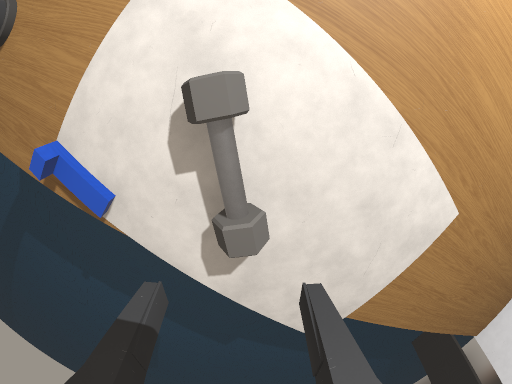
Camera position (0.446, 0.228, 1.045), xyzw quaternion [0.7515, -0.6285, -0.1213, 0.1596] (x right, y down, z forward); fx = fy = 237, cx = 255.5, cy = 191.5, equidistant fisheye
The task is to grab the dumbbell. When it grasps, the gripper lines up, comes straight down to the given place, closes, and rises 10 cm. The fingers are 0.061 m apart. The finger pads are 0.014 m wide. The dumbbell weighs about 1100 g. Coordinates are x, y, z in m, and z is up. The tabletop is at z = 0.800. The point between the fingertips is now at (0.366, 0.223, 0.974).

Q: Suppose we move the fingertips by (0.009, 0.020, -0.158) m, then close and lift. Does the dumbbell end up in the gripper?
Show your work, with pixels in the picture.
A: Open fingertips: (195, 165) and (254, 163)
Their height above the table: 0.016 m
Way in: clear.
The fingers overlap it by 0.021 m from their tips.
Width at the pads: 0.026 m
Once gripped, the pads press on it about 5° from head-on.
Weight: about 1100 g
Center of mass: (228, 169), 0.002 m horizontally from the middle of where it's gripped
The pads can hold that.
Answer: Yes
